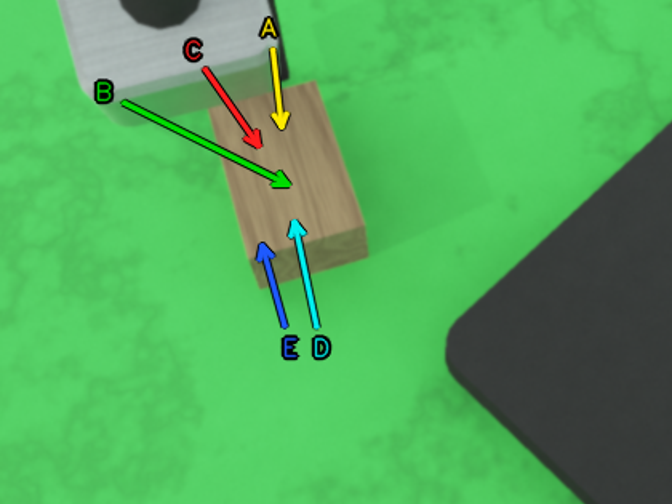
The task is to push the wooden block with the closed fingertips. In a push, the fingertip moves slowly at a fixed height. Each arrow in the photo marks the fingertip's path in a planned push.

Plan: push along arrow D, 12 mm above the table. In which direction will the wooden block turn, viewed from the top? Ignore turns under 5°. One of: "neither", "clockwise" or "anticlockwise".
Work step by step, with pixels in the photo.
The push goes from (316, 326) to (294, 222).
In the photo, it goes mostly up.
The center of mass is at (288, 182).
The push's line passes through the center of mass.
Pushing up, through the center of mass, slides it with almost no turn.
Answer: neither
